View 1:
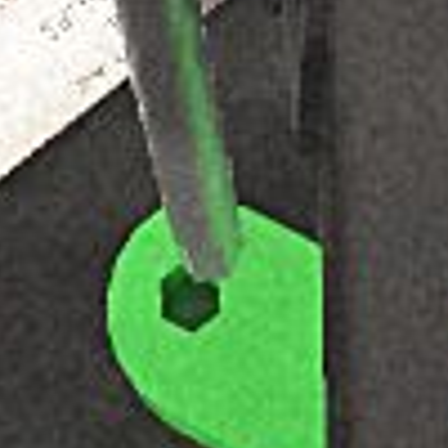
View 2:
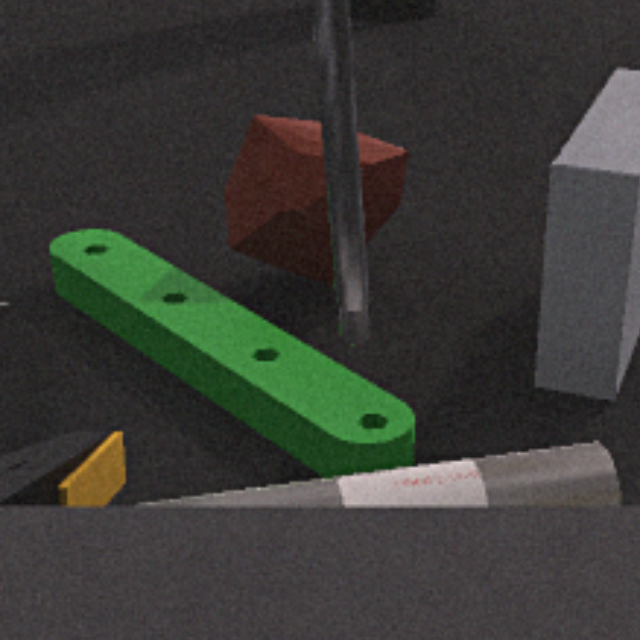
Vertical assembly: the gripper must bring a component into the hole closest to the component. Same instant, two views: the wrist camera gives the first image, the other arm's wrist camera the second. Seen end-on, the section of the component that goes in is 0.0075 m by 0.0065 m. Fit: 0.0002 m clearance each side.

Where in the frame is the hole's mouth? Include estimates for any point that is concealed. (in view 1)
(189, 296)

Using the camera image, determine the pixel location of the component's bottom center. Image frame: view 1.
(210, 249)

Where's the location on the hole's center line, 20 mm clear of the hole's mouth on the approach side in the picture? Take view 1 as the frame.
(175, 259)

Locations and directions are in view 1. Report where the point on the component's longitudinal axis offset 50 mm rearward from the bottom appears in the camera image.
(165, 45)

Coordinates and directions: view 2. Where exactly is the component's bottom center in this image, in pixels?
(355, 337)

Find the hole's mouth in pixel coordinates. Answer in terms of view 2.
(372, 421)

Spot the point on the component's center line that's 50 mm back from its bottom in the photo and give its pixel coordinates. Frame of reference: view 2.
(340, 142)

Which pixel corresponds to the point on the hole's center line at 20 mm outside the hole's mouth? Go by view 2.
(372, 349)

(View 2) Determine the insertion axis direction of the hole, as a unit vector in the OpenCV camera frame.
[-0.04, 0.85, 0.53]

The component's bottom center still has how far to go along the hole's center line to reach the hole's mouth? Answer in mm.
22.5 mm

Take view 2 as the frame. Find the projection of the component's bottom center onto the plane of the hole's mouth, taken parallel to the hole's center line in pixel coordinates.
(357, 418)

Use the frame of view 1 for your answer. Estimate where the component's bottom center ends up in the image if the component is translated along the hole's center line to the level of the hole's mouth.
(224, 291)

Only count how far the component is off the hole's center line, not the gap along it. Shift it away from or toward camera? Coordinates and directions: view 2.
Toward

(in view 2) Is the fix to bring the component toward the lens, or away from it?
Toward the lens, 1.3 mm.

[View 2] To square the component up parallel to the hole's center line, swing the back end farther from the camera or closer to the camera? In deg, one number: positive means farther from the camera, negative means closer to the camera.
+7

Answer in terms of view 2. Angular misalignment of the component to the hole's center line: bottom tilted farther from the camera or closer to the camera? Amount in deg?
farther, 7°

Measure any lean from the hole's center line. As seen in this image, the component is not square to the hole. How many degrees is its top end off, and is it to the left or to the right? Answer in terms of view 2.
3 degrees, to the left
